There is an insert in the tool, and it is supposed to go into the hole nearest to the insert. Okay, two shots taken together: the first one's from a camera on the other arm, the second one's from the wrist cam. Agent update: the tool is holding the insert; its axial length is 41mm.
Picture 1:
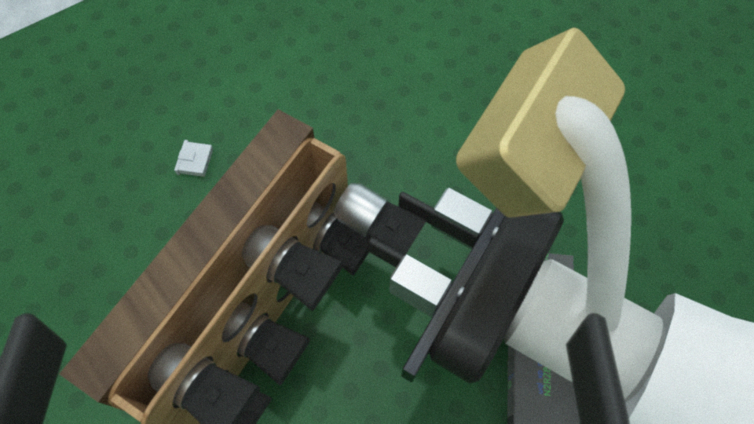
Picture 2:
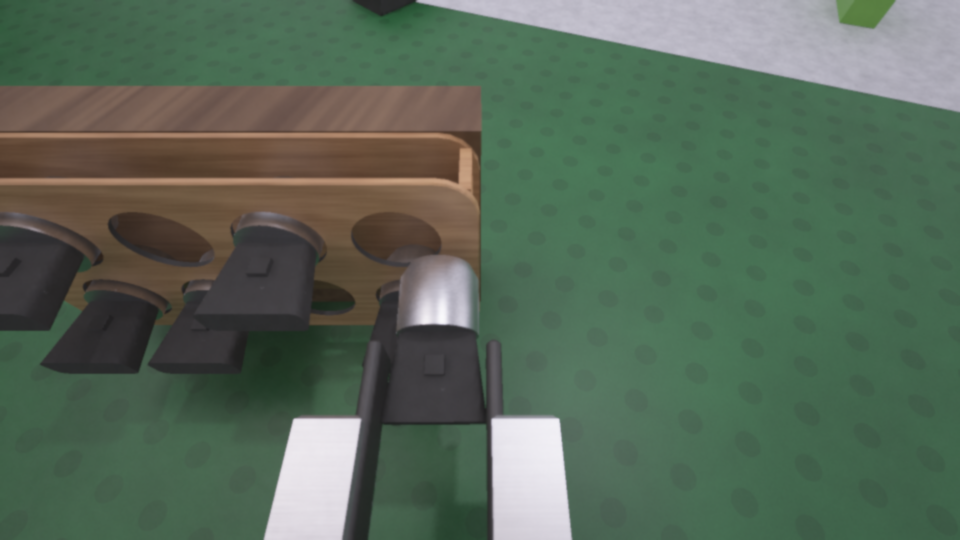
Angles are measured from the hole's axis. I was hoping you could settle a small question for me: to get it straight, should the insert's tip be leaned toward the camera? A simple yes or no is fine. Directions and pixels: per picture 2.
No

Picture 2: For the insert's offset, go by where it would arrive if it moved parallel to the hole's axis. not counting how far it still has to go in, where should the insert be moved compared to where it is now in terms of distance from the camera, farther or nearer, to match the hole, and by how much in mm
nearer, 5 mm

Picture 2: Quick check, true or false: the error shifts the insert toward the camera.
False

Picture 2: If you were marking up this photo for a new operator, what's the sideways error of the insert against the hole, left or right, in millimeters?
Right, 13 mm

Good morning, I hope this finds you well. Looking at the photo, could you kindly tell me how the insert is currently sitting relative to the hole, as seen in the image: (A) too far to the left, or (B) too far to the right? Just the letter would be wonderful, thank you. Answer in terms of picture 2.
B

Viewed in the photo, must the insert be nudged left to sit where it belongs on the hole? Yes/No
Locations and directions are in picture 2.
Yes

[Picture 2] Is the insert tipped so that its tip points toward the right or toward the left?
Its tip points toward the left.

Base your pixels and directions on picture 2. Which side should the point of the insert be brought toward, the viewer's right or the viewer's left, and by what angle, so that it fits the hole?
The viewer's right, 2°
